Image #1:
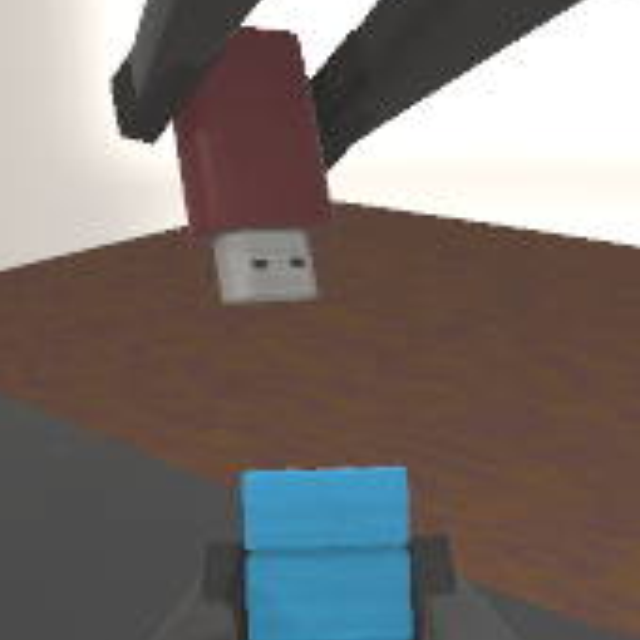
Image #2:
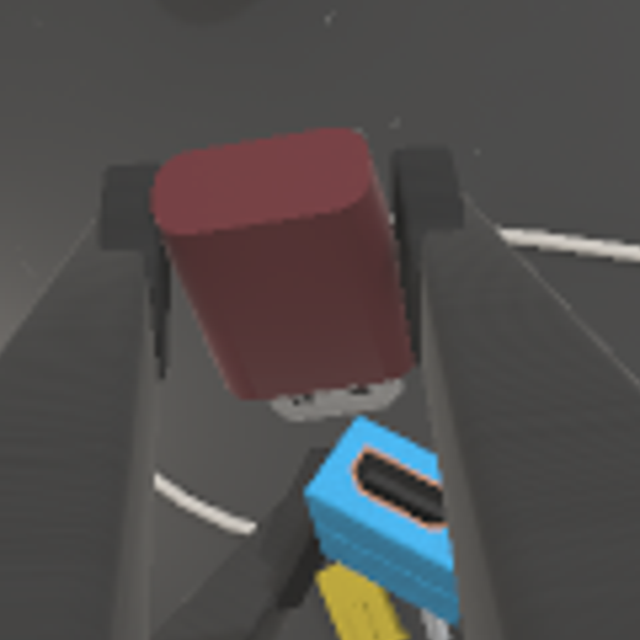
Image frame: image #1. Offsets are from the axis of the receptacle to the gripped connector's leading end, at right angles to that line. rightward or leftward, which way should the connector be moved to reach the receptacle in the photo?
rightward
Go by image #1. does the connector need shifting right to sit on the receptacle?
yes
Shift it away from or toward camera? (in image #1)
Away
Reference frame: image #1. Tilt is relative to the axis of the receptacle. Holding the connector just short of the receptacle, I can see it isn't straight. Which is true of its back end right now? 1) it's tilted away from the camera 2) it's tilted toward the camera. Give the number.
1
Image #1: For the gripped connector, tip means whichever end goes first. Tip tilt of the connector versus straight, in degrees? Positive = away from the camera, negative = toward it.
-3°
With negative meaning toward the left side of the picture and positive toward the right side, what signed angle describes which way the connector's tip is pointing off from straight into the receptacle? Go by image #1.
+8°
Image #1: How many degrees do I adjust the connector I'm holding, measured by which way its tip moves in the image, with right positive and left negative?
-8°
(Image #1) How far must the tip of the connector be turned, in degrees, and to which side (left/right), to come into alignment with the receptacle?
8 degrees, left
